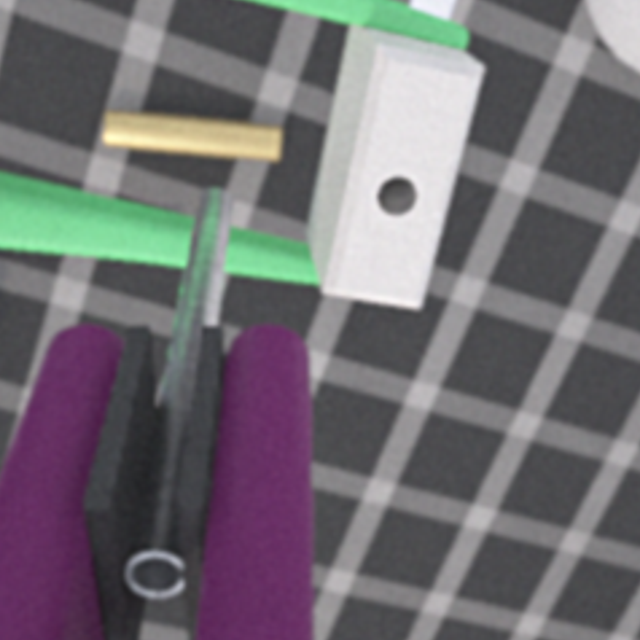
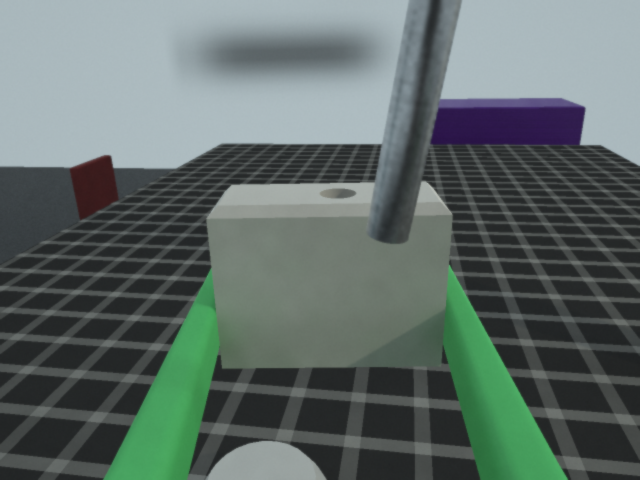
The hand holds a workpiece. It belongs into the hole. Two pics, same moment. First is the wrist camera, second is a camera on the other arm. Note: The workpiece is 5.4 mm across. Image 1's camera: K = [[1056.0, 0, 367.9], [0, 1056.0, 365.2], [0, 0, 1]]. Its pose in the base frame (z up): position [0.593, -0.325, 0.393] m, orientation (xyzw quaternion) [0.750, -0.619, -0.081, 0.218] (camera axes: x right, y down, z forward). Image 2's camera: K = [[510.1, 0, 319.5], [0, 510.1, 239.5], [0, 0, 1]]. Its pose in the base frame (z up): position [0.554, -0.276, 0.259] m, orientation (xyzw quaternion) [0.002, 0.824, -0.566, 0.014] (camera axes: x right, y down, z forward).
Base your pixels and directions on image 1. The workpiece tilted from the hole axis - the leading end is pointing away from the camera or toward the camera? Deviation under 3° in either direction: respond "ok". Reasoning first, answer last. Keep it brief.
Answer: Leading end at (215, 203)
50 mm back along its center line: (185, 393)
If it were straight, that would be at (223, 338)
The difference has a component of 43.1 px away from the camera
At about 8.23 px/mm, that's 43.1 / 8.23 = 5.2 mm
Its rear end leans asin(5.2 / 50) = 6° that way, so its leading end points toward the camera
=> toward
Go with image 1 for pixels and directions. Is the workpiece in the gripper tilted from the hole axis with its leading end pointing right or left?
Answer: right
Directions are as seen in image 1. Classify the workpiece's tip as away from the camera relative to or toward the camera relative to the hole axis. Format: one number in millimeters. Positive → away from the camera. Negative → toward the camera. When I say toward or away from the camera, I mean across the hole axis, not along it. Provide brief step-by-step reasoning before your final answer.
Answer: Image 1: leading end at (215, 203), hole at (397, 196)
Image 2: leading end at (387, 234), hole at (337, 193)
Let g be the gap along the axis, d the offset away from image 1's camera, and s the offset to the right in image 1
s ≈ -27.1 mm
In image 1 it looks -13.3 mm out along the axis: 0.33 g + 0.91 d + 0.23 s = -13.3
In image 2 it looks -5.2 mm out along the axis: 0.96 g + 0.14 d + 0.24 s = -5.2
Solving: g = 2.6 mm, d = -8.7 mm
=> -8.7
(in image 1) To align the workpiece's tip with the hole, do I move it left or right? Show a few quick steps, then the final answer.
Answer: Leading end at (215, 203), hole at (397, 196)
Gap along the axis ≈ 2.5 mm
Pushed straight in, it lands at (214, 199)
Its miss has a component of 174.2 px left
Scale that way ≈ 6.42 px/mm
Offset = 174.2 / 6.42 = 27.1 mm
=> right
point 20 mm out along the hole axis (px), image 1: (421, 237)
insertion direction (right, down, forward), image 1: [-0.15, -0.43, 0.89]
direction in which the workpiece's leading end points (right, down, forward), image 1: [-0.05, -0.55, 0.83]
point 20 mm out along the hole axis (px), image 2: (336, 75)
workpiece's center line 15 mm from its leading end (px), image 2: (412, 113)
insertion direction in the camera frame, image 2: [0.02, 0.93, 0.36]
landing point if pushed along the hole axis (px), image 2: (386, 253)
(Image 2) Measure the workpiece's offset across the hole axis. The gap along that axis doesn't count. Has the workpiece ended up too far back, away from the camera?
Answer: No
